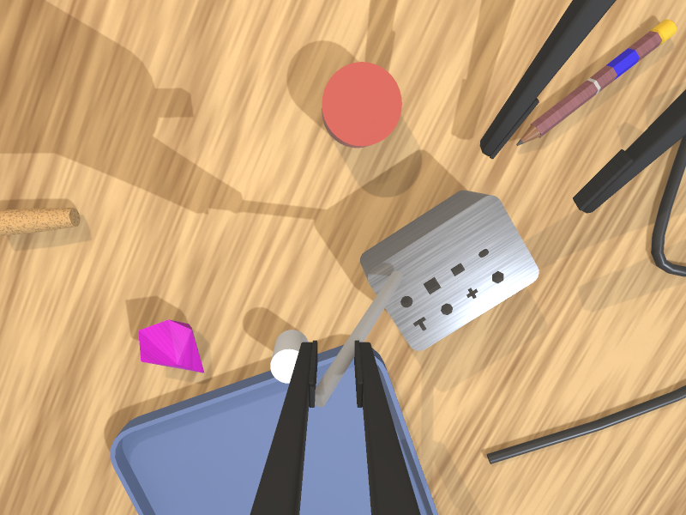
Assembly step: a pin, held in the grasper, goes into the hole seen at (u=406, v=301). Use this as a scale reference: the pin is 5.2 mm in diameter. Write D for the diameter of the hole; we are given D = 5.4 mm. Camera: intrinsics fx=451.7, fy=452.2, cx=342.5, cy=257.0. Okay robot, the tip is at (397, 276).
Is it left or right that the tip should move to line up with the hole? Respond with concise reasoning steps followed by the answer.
Tip at (397, 276), hole at (406, 301)
Gap along the axis ≈ 3.8 mm
Pushed straight in, it lands at (395, 274)
Its miss has a component of 11.9 px left
Scale that way ≈ 2.29 px/mm
Offset = 11.9 / 2.29 = 5.2 mm
Final answer: Right

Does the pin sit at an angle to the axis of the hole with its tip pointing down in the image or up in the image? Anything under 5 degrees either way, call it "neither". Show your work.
Tip at (397, 276)
50 mm back along its center line: (348, 352)
If it were straight, that would be at (423, 315)
The difference has a component of 45.6 px down in the image
At about 2.9 px/mm, that's 45.6 / 2.9 = 15.7 mm
Its back end leans asin(15.7 / 50) = 18° that way, so its tip points up in the image
Final answer: Up

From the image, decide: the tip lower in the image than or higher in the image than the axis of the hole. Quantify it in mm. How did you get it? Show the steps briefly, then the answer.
Tip at (397, 276), hole at (406, 301)
Gap along the axis ≈ 3.8 mm
Pushed straight in, it lands at (395, 274)
Its miss has a component of 28.0 px up in the image
Scale that way ≈ 2.23 px/mm
Offset = 28.0 / 2.23 = 12.6 mm
Final answer: Higher, 12.6 mm

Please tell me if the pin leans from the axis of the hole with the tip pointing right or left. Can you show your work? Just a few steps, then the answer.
Tip at (397, 276)
50 mm back along its center line: (348, 352)
If it were straight, that would be at (423, 315)
The difference has a component of 70.9 px left
At about 3.05 px/mm, that's 70.9 / 3.05 = 23.2 mm
Its back end leans asin(23.2 / 50) = 28° that way, so its tip points right
Final answer: Right

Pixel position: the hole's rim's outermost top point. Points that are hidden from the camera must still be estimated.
(406, 295)

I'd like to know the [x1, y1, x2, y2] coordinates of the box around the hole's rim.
[400, 295, 412, 307]

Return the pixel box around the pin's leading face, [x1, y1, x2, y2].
[391, 270, 402, 281]

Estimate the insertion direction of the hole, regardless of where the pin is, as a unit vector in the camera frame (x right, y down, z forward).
[-0.05, -0.20, 0.98]

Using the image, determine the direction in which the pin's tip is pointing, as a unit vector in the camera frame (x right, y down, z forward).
[0.42, -0.48, 0.77]

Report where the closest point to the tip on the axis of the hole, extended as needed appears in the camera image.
(408, 304)
